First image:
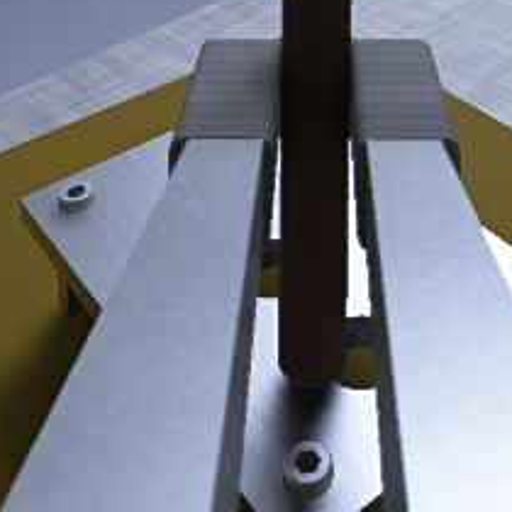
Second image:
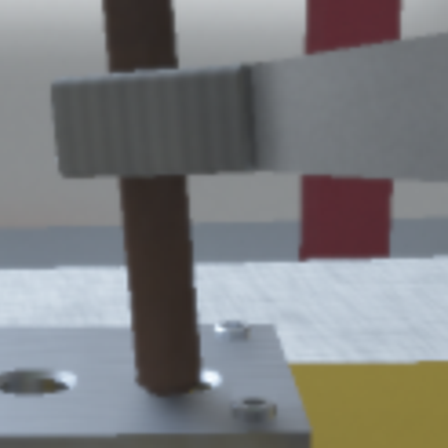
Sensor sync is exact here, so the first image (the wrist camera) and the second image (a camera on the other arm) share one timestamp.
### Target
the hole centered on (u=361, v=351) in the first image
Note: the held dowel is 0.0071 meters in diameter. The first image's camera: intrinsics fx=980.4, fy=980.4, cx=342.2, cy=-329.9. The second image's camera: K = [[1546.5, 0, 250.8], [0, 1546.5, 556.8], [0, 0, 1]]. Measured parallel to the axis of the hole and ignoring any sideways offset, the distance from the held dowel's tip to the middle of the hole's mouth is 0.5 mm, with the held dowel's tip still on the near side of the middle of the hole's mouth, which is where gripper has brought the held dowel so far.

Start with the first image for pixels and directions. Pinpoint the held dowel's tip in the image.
(312, 371)
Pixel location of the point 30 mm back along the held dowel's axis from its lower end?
(315, 75)
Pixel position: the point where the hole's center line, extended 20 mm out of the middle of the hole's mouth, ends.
(355, 173)
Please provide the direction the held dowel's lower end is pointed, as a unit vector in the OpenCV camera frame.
[-0.01, 1.00, 0.00]
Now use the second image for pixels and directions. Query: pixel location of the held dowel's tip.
(170, 391)
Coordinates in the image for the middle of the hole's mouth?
(177, 380)
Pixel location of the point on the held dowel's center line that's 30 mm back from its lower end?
(146, 101)
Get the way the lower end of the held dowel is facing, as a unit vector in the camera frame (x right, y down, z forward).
[0.07, 0.95, 0.30]
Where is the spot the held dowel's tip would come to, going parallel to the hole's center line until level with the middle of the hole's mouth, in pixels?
(170, 395)
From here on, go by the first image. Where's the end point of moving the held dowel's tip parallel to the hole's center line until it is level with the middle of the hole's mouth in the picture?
(312, 375)
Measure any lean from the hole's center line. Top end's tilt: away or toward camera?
away
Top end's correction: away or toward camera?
toward
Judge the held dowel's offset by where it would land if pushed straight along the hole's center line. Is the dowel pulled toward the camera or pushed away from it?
pulled
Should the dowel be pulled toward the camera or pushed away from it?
pushed
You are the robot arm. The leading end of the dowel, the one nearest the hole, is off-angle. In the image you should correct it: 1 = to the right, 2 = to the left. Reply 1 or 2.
1
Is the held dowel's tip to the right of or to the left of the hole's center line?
Left
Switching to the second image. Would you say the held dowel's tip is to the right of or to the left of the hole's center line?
Left
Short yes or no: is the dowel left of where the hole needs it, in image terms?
Yes
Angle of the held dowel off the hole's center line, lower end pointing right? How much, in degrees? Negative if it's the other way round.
4
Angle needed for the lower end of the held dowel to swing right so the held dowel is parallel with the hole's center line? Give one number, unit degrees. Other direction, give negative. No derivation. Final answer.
-4
